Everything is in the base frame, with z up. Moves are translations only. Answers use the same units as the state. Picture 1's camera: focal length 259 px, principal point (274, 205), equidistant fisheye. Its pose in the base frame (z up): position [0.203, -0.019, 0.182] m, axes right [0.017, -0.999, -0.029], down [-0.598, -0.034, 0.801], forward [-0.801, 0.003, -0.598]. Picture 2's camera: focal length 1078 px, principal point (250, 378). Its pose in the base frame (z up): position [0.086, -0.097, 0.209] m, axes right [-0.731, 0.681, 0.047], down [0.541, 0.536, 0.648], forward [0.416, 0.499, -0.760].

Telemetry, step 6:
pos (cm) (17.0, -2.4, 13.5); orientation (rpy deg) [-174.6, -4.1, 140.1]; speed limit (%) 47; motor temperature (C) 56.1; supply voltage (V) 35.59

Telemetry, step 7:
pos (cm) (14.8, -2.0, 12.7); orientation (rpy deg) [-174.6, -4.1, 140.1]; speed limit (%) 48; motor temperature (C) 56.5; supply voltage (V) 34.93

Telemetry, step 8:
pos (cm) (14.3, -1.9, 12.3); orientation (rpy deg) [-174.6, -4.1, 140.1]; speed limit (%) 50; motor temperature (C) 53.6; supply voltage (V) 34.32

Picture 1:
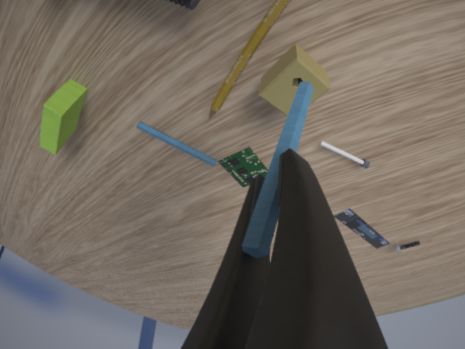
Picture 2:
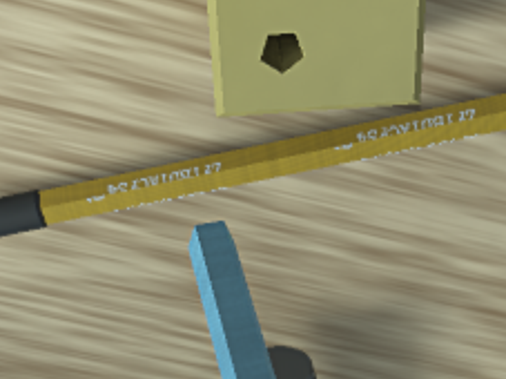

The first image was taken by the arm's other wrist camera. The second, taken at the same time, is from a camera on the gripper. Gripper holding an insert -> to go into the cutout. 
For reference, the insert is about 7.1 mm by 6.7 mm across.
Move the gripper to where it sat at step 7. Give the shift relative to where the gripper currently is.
(0.5, -0.1, 0.4)
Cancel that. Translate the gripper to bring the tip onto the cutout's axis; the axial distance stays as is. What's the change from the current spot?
(-1.8, 0.1, 0.0)
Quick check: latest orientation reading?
[-174.6, -4.1, 140.1]
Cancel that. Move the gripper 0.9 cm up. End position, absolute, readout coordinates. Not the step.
(14.3, -1.9, 13.2)
